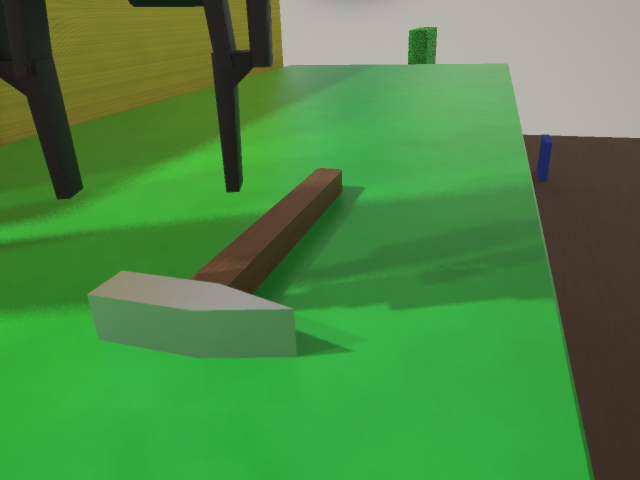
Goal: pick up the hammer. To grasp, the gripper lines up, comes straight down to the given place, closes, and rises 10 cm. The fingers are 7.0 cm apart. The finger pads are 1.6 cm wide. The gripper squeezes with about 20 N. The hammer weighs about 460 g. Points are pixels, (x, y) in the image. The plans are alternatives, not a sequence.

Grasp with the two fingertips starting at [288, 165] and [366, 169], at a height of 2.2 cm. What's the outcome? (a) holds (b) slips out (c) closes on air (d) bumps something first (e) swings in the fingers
c

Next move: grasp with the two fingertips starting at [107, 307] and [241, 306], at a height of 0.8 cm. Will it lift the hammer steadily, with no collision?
Yes

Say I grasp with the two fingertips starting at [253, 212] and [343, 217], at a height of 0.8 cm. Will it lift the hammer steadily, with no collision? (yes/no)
no

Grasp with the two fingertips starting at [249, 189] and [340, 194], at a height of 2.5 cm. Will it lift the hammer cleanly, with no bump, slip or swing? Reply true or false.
false

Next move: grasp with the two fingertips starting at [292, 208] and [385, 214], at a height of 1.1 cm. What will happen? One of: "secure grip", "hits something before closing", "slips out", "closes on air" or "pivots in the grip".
hits something before closing

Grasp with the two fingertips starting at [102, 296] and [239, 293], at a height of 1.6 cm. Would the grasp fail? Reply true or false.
false
